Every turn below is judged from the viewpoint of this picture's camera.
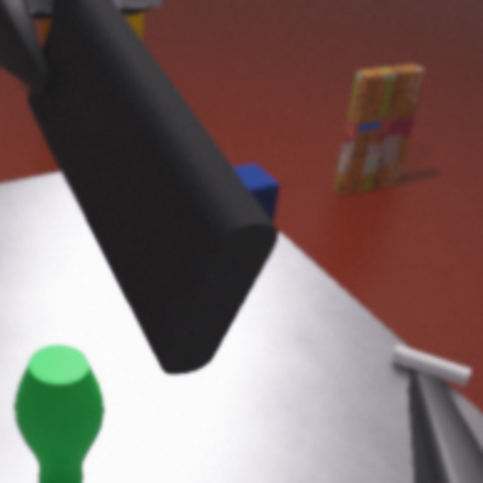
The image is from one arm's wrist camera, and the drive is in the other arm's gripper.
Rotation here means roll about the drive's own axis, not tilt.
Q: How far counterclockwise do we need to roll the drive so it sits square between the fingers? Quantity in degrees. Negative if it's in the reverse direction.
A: 12
